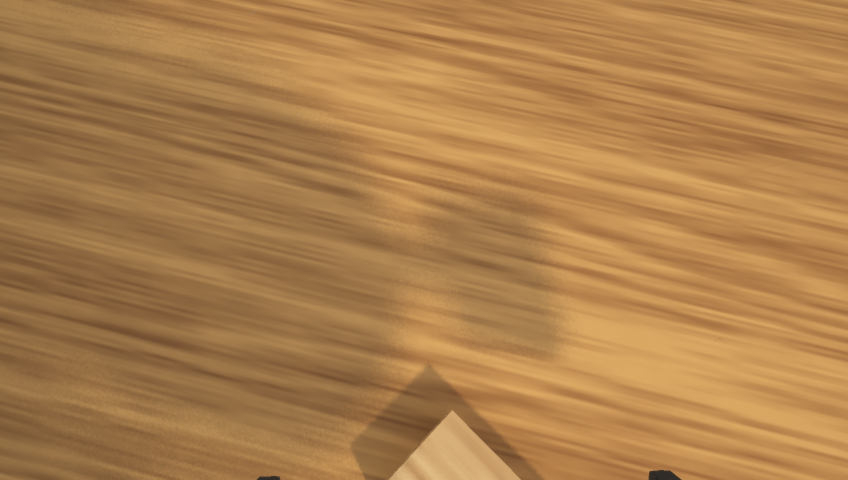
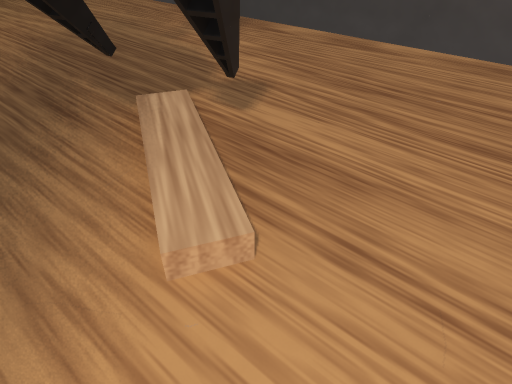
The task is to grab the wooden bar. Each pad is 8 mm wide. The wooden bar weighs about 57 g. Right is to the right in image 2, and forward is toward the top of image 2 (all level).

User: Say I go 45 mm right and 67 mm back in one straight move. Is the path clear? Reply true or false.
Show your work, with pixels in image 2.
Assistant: Path of the gripper's tip: (167, 61) to (228, 101)
Height above the table: 42 mm to 42 mm
Nothing is in the way.
Answer: true
